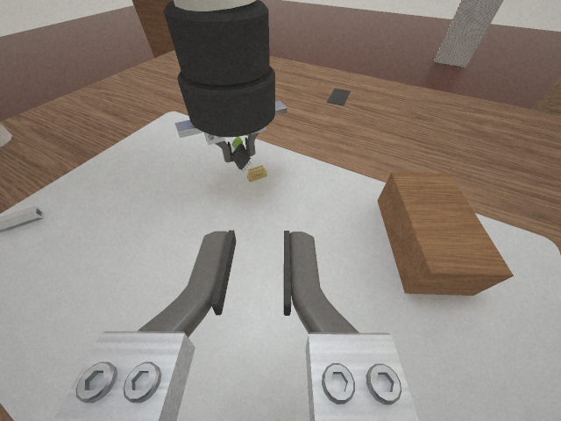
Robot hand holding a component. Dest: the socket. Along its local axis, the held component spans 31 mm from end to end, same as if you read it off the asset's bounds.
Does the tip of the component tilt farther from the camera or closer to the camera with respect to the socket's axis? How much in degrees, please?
4° farther

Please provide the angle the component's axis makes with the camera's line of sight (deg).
46

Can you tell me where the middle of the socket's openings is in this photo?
(256,168)

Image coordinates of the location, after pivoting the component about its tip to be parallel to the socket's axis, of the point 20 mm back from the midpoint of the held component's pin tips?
(245,154)

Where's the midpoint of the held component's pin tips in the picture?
(247,167)

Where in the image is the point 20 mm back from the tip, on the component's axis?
(240,156)

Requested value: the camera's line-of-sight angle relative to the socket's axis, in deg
48

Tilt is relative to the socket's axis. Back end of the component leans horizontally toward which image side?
Left

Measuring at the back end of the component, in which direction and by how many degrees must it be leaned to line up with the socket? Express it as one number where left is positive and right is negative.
-15°

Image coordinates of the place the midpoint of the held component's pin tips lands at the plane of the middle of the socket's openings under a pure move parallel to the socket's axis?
(247,169)

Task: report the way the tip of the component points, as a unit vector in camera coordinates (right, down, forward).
[0.25, 0.52, 0.82]

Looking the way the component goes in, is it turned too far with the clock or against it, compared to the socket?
Against it

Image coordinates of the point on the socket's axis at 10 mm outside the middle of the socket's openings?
(255,161)

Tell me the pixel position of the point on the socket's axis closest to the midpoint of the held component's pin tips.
(256,166)

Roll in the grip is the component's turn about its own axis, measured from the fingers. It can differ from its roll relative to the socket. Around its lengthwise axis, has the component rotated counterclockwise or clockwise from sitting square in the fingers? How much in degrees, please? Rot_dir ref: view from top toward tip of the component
Unclear from this view: probably between 23° counterclockwise and 51° counterclockwise. I'd look again from closer, or from another side.
